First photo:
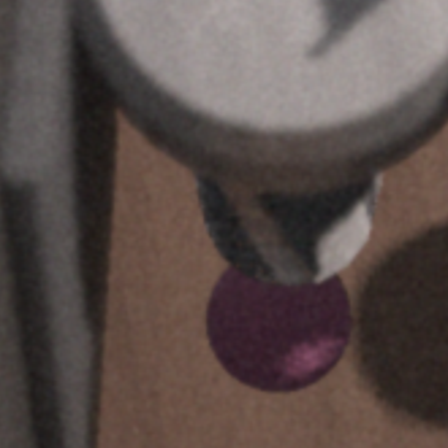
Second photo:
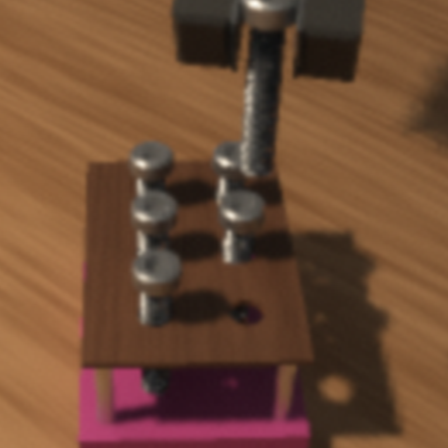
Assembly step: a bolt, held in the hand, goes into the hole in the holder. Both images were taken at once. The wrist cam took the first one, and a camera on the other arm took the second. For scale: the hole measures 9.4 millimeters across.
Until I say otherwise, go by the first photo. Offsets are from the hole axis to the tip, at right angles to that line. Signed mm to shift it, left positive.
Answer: 0.7 mm

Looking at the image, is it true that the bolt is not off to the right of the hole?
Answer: No
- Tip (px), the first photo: (288, 200)
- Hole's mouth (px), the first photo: (278, 317)
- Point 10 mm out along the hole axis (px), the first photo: (277, 298)
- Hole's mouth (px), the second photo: (246, 312)
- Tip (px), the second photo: (257, 167)
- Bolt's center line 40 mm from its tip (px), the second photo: (268, 14)
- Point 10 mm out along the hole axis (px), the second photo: (249, 284)
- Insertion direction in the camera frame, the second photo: [0.01, 0.73, 0.69]
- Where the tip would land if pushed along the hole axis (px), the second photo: (244, 312)
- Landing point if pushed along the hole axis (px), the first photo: (288, 317)
